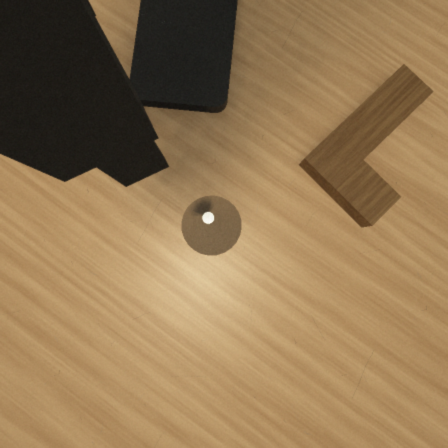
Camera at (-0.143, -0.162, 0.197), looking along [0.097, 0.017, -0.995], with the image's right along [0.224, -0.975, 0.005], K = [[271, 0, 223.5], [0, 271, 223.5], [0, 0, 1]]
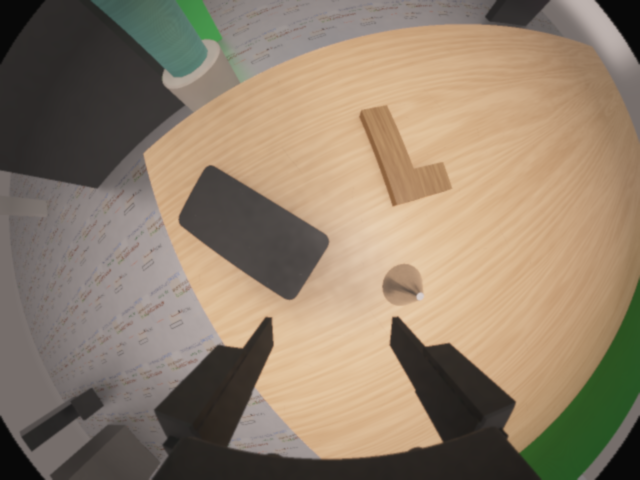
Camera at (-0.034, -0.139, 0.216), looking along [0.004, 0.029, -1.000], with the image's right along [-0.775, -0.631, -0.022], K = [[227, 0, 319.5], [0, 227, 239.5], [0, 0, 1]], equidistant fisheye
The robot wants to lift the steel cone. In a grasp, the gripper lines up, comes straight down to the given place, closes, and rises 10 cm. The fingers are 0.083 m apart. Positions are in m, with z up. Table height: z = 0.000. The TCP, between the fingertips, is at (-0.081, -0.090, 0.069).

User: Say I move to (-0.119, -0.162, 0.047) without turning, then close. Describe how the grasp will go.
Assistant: The fingers miss it, and close on air.
